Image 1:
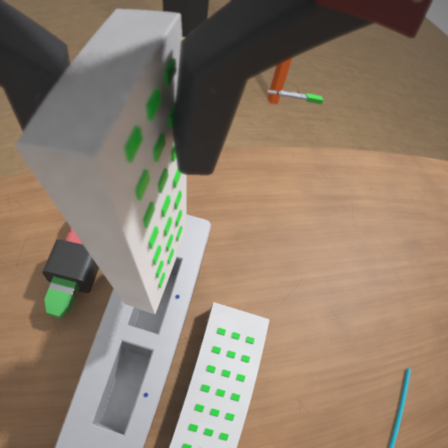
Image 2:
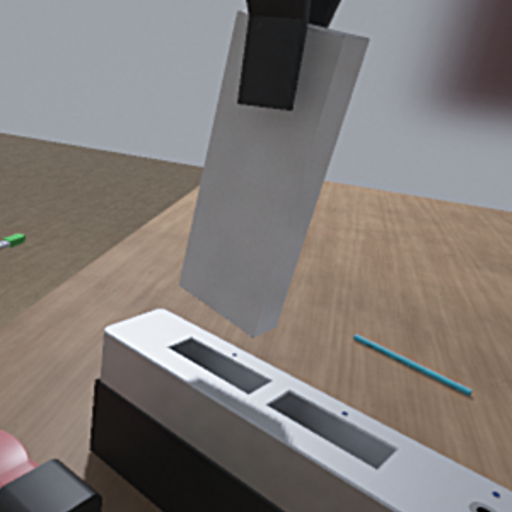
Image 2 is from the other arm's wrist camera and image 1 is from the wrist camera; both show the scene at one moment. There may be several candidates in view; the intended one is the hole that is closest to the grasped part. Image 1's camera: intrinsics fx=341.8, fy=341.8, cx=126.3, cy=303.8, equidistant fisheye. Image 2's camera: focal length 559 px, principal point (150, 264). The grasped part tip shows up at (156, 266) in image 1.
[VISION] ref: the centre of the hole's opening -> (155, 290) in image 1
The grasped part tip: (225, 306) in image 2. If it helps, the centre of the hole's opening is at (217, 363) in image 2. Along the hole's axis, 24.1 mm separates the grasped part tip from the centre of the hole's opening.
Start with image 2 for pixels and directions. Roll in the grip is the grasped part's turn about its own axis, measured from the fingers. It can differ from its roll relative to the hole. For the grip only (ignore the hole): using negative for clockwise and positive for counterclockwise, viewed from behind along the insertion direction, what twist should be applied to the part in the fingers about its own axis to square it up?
22°
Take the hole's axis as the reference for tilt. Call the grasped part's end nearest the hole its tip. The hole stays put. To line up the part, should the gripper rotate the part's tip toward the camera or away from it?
Rotate the tip 7° toward the camera.
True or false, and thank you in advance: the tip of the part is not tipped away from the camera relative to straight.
False
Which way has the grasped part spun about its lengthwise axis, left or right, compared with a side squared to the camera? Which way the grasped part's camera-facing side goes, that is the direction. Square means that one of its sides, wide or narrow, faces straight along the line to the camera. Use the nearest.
Left
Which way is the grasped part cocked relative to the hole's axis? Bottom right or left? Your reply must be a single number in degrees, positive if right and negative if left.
-5
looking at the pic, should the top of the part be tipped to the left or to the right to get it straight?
left
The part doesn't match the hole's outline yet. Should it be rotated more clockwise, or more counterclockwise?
It should be rotated more counterclockwise.
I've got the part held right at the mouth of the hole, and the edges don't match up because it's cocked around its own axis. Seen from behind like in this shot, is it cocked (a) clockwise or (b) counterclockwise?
a
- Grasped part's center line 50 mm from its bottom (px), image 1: (142, 205)
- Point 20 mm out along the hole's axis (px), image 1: (156, 272)
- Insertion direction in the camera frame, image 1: [0.06, 0.33, 0.94]
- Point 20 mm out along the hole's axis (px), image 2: (225, 316)
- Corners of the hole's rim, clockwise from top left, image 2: (167, 347), (191, 337), (271, 380), (248, 393)
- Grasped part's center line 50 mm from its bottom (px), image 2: (259, 178)
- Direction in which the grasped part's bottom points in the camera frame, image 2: [-0.16, 0.87, 0.47]
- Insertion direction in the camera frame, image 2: [-0.10, 0.93, 0.36]
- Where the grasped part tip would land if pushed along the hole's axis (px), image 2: (215, 362)
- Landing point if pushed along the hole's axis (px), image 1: (155, 288)
